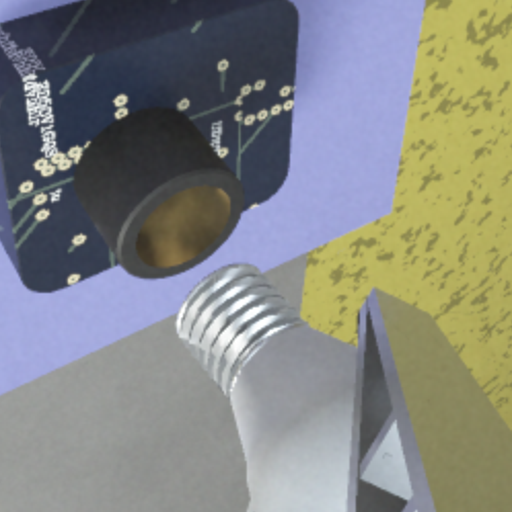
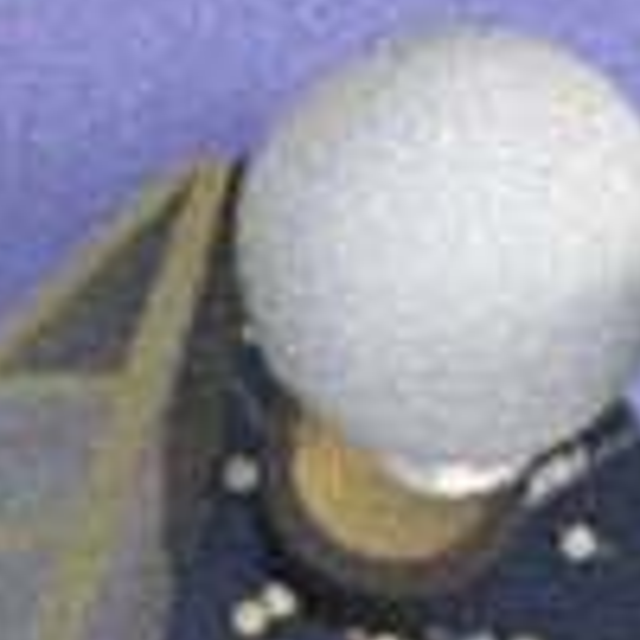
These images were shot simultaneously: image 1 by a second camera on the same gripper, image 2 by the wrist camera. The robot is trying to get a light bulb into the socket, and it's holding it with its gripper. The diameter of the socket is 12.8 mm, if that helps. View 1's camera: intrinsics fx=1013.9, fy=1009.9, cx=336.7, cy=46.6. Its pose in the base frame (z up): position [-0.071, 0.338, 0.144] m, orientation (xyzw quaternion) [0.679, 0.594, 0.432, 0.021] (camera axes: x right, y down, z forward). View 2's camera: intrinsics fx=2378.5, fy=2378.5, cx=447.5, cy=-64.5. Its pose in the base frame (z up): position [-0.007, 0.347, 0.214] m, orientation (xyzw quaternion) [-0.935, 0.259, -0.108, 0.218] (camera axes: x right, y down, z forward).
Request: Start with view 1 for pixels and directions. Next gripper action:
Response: Tilt the light bulb's back end 4 degrees left and 3 degrees away from the camera, pivoting on its leading end. Move the light bulb 2 mm right and 2 mm towards the camera. Then guide it straight in.
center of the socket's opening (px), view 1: (184, 227)
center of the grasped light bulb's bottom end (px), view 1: (218, 301)
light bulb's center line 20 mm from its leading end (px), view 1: (322, 423)
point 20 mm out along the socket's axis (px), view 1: (270, 347)
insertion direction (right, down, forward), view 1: [-0.56, -0.54, 0.63]
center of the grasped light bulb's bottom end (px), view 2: (454, 399)
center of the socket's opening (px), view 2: (396, 455)
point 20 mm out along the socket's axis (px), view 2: (422, 355)
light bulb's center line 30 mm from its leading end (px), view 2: (457, 207)
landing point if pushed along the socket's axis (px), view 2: (439, 446)
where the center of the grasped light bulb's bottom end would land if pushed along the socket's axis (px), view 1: (178, 244)
